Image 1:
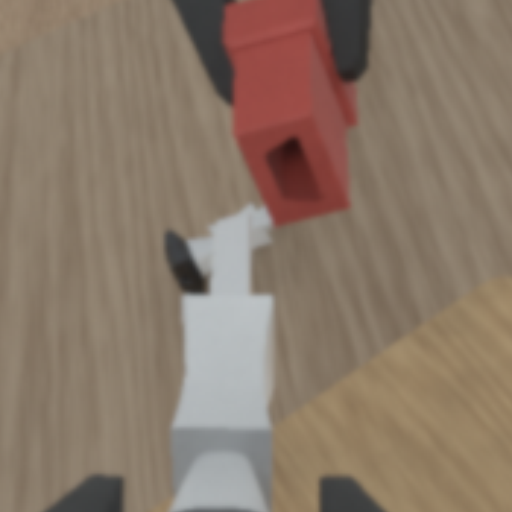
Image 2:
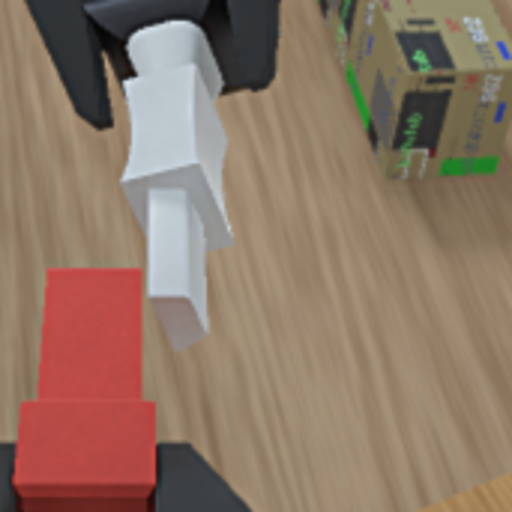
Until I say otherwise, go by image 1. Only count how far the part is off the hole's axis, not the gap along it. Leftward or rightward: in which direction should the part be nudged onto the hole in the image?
Rightward
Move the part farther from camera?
No
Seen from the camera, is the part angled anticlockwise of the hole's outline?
No
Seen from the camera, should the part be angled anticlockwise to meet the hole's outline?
Yes
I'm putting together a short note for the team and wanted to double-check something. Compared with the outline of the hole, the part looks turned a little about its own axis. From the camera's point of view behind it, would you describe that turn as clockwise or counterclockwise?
Clockwise
